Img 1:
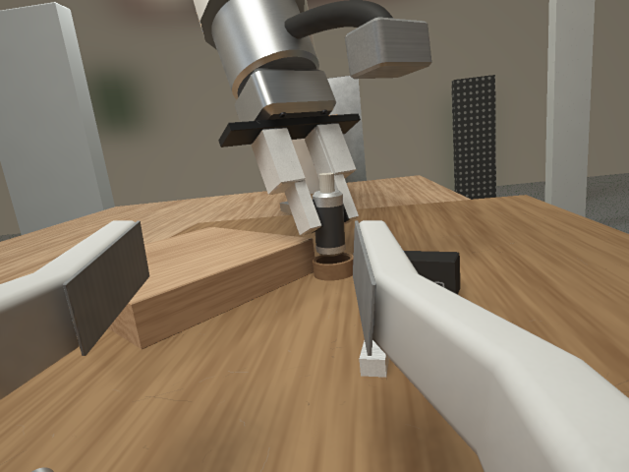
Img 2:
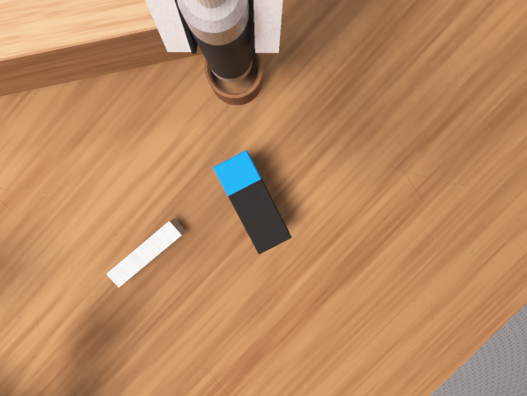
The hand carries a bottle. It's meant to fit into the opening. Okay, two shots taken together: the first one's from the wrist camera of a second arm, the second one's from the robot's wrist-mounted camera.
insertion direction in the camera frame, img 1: [0.11, 0.97, 0.23]
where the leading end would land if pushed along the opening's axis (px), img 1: [331, 258]
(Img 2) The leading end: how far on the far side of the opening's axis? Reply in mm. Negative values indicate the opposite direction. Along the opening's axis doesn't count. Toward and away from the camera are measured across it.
0.9
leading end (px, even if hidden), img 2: [231, 61]
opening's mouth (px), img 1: [333, 258]
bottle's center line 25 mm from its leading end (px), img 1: [328, 217]
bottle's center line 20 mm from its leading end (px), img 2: [224, 36]
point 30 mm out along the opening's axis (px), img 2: [222, 25]
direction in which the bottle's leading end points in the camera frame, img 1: [0.07, 0.96, 0.27]
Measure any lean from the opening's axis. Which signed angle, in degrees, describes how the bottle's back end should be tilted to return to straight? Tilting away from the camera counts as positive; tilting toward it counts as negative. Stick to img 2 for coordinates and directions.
+3°
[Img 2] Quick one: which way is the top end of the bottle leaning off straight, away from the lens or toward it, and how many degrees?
Toward the lens, 3°
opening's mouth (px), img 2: [233, 67]
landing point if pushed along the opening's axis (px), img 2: [232, 65]
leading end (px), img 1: [331, 252]
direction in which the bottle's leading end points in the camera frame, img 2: [-0.02, -0.13, 0.99]
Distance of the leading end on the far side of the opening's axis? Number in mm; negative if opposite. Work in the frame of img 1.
0.2
